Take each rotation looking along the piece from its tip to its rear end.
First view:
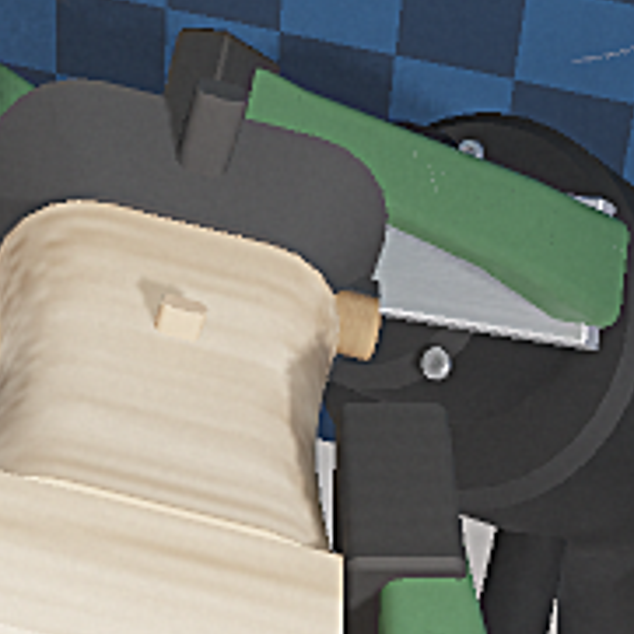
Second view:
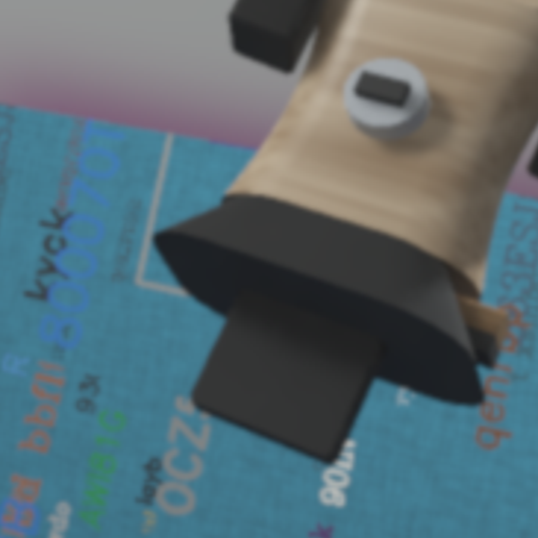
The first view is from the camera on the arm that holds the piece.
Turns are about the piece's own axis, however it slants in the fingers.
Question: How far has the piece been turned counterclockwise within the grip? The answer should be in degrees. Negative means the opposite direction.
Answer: 15.0
